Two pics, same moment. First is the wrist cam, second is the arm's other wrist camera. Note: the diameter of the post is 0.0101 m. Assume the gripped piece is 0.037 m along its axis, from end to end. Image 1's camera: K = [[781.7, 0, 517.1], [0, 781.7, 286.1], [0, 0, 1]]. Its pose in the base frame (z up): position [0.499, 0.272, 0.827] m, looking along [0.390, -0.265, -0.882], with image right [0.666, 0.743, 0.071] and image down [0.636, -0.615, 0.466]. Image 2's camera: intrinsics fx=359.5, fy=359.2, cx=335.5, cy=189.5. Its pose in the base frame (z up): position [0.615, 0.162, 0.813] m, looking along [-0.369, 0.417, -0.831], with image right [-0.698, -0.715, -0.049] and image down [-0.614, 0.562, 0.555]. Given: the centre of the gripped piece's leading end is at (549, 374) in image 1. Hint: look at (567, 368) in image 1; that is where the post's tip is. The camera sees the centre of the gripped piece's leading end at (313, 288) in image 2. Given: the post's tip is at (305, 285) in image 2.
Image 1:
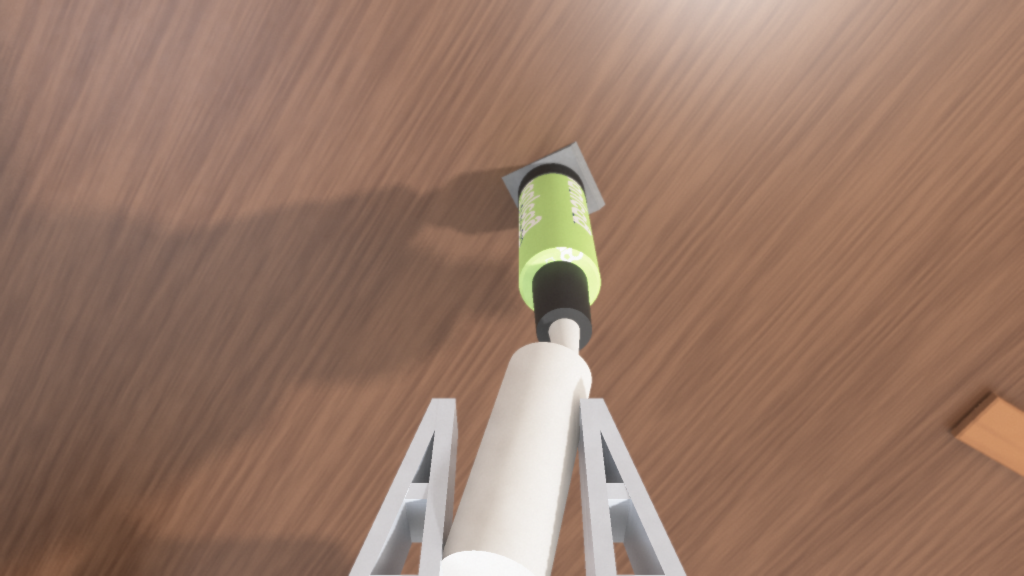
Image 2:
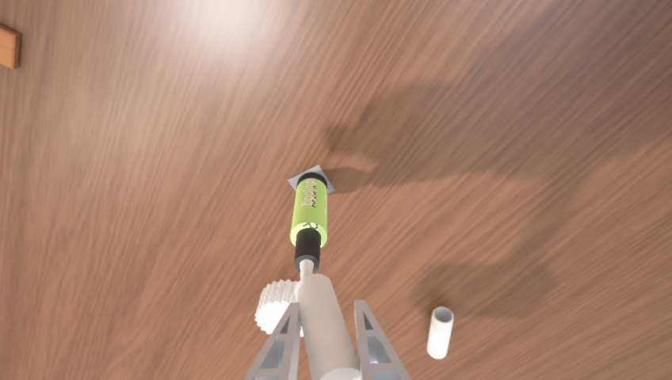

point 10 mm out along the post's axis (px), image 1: (571, 410)
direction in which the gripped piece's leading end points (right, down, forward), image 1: [0.22, -0.56, 0.80]

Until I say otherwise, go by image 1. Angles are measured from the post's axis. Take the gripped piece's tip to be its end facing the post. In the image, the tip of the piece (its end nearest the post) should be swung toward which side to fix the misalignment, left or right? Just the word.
left

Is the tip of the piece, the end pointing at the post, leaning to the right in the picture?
Yes
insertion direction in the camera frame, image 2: [-0.02, -0.52, 0.85]

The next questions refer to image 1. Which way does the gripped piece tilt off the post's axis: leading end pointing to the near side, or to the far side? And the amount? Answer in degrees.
4.3° to the near side

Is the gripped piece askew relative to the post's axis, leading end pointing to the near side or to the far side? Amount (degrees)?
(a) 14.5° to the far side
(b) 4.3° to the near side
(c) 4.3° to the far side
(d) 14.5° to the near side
b
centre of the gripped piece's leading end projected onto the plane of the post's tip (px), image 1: (549, 367)
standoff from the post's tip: 1.6 mm
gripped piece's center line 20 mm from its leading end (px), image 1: (521, 475)
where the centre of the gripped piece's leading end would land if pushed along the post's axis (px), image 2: (313, 284)

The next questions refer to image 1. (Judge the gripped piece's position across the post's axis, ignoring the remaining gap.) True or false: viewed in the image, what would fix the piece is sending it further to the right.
True

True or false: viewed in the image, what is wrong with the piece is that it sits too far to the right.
False
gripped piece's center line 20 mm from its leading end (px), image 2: (325, 334)

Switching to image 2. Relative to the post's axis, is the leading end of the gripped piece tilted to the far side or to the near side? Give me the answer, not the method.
far side

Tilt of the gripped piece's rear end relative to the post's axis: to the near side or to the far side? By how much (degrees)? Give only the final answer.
6.9° to the near side
